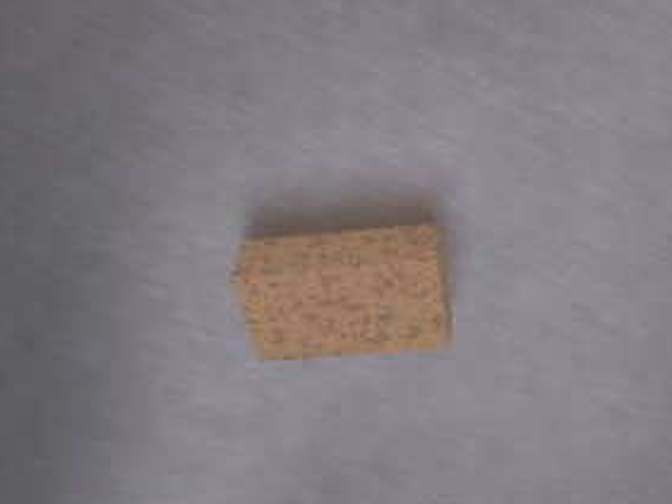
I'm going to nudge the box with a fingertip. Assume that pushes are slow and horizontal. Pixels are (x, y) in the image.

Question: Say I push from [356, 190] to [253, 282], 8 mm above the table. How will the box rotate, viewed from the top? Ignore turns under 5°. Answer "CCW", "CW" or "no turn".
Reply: CCW
